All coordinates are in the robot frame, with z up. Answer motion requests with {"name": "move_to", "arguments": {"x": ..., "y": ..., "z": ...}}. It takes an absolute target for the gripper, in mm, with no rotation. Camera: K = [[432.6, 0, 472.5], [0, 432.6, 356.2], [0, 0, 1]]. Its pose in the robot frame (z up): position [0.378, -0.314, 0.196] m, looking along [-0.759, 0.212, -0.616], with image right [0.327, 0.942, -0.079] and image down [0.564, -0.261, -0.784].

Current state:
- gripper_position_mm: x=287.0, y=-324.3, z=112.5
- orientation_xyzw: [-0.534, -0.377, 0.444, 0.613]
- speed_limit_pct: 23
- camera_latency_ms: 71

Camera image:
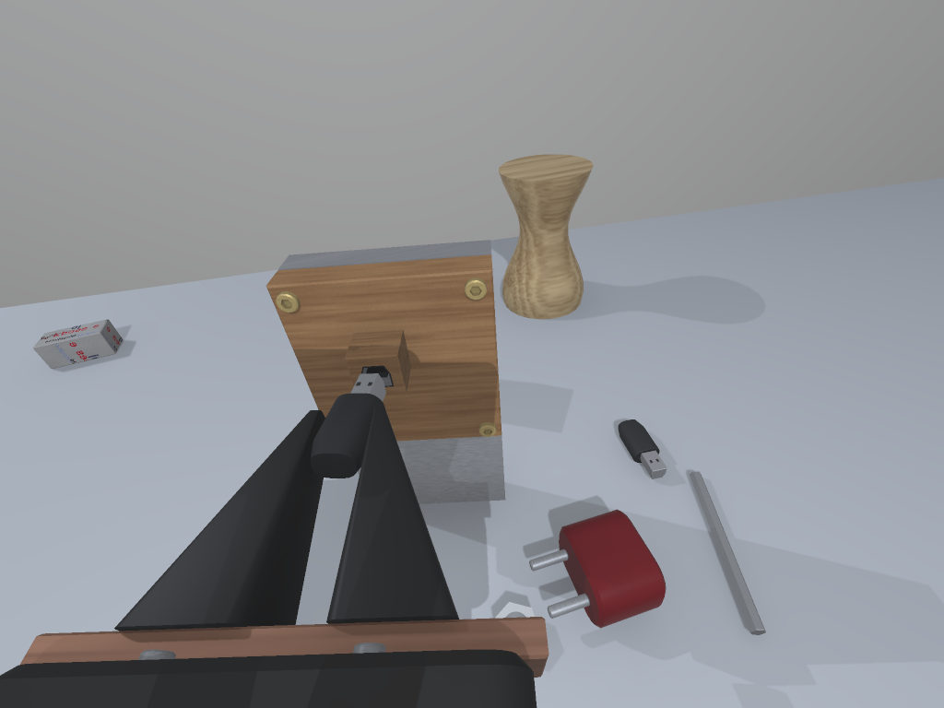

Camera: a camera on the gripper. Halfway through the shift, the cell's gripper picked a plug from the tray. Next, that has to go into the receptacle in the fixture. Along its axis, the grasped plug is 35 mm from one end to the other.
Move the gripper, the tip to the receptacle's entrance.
{"name": "move_to", "arguments": {"x": 283.7, "y": -322.5, "z": 111.8}}
